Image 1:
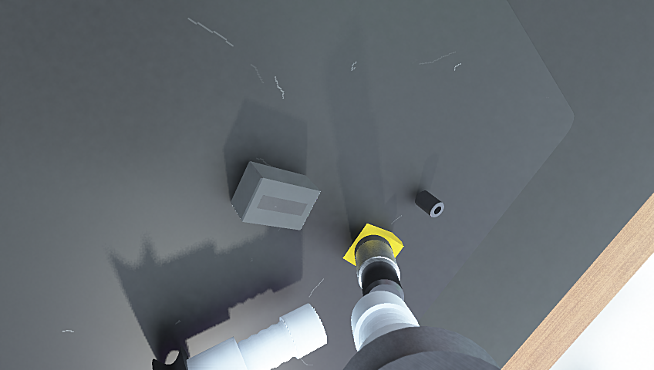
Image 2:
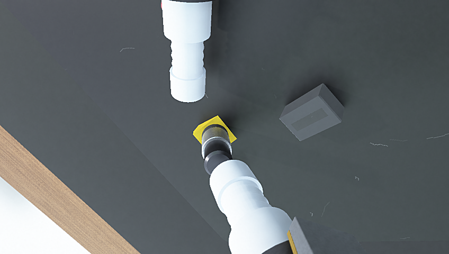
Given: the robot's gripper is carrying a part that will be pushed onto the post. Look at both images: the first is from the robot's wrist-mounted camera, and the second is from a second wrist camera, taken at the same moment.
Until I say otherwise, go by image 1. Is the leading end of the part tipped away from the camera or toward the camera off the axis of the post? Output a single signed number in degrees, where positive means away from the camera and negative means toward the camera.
11.9
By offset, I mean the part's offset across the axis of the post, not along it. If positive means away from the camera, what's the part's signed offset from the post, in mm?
-5.7 mm
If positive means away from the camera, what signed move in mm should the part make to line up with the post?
+5.7 mm
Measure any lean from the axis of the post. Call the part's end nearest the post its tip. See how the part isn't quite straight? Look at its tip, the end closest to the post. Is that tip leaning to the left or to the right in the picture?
Left
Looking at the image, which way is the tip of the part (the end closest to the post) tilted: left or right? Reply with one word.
left
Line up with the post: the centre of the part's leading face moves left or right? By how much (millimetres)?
3.9 mm right
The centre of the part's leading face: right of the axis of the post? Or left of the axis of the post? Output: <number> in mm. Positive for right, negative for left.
-3.9
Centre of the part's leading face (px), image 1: [380, 320]
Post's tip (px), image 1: [384, 299]
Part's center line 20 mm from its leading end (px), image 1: [387, 336]
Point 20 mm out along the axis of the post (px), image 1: [388, 319]
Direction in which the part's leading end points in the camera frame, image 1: [0.00, 0.00, 1.00]
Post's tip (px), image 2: [218, 165]
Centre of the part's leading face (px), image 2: [230, 178]
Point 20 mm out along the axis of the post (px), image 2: [220, 177]
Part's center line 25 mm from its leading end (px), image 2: [242, 201]
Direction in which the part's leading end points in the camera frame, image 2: [-0.27, -0.36, 0.89]
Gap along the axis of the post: 28.8 mm
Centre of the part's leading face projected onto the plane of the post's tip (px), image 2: [226, 161]
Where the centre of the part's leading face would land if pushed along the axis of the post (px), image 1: [375, 291]
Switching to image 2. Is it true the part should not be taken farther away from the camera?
No
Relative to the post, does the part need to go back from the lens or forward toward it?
Back from the lens, 2.2 mm.
